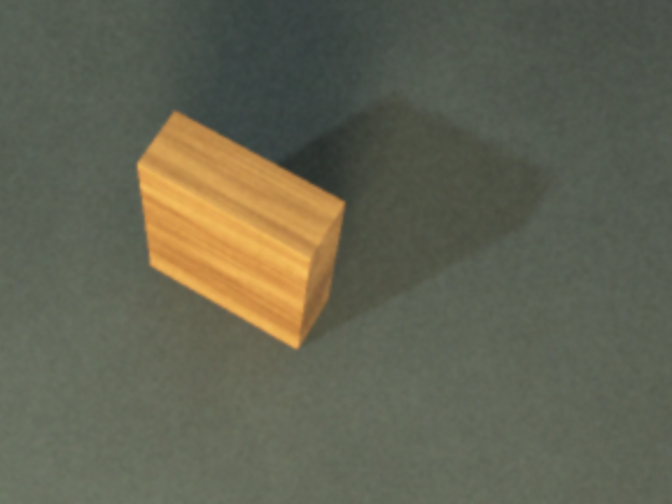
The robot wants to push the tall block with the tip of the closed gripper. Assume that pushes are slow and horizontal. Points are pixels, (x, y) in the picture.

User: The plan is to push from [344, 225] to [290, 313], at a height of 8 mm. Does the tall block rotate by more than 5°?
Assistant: Yes.
